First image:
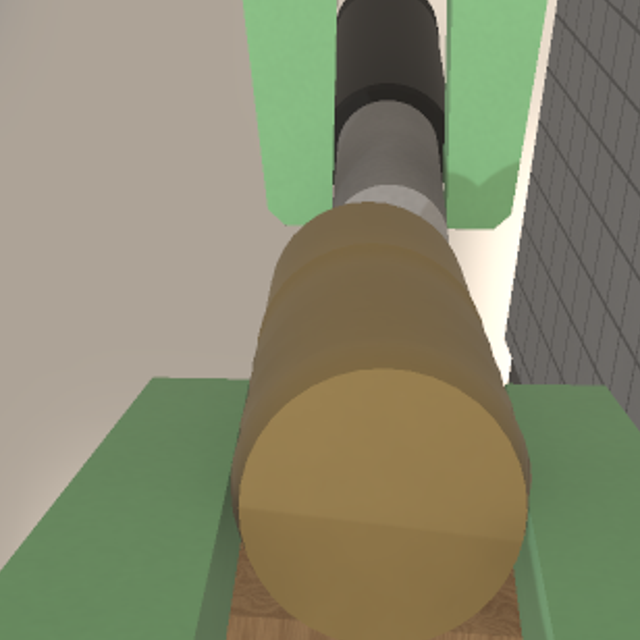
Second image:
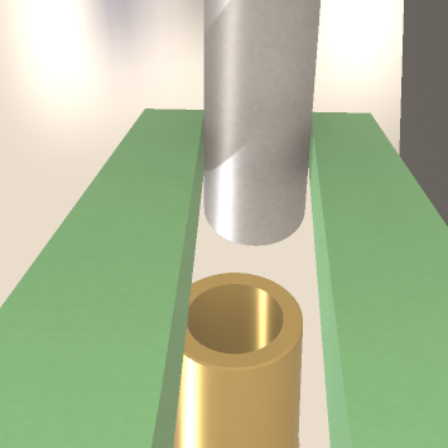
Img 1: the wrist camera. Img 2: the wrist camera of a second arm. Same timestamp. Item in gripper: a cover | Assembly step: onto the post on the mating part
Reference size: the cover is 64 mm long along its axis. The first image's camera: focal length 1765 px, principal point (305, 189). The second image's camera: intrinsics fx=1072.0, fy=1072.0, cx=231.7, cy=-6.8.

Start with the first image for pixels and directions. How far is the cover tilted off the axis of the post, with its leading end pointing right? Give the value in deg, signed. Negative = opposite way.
-1.2
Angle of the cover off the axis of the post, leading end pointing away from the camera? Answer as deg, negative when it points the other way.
8.2
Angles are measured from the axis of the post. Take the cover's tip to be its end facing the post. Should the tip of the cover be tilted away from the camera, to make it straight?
No
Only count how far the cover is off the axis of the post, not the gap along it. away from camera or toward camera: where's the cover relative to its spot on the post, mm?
toward camera, 1.1 mm
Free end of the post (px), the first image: (388, 241)
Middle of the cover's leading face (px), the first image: (367, 297)
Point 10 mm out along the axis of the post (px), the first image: (389, 272)
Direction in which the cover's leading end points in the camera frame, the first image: [0.02, -0.14, 0.99]
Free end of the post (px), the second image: (254, 207)
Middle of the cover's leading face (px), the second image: (234, 317)
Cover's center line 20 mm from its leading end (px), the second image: (234, 421)
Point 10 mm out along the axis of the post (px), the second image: (252, 260)
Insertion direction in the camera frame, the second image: [0.01, -0.82, -0.57]
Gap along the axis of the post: 20.6 mm
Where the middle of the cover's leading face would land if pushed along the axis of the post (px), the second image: (237, 212)
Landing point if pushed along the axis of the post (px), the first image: (369, 232)
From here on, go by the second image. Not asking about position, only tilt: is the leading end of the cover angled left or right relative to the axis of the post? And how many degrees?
Left, 1.1°
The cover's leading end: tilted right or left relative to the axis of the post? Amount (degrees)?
Left, 1.1°
